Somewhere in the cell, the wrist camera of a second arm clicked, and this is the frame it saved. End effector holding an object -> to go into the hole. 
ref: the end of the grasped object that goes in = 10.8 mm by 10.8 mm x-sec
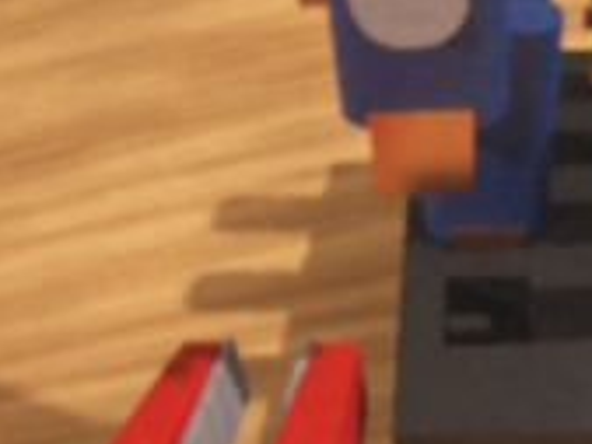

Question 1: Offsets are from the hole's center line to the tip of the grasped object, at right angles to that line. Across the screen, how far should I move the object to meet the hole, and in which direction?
7 mm to the right
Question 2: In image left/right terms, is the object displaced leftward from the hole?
Yes
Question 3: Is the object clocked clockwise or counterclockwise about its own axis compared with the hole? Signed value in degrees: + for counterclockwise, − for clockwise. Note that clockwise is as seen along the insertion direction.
0
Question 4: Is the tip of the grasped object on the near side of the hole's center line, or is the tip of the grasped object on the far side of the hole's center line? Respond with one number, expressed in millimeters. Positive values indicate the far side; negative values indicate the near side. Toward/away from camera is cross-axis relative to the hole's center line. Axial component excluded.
+1
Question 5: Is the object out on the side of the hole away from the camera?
Yes
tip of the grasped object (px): [426, 162]
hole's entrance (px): [488, 309]
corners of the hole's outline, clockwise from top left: [444, 276], [531, 275], [535, 344], [443, 345]
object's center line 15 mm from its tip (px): [421, 57]
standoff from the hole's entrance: 26 mm
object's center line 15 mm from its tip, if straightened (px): [421, 55]
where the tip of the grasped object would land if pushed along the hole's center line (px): [434, 303]
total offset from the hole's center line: 8 mm
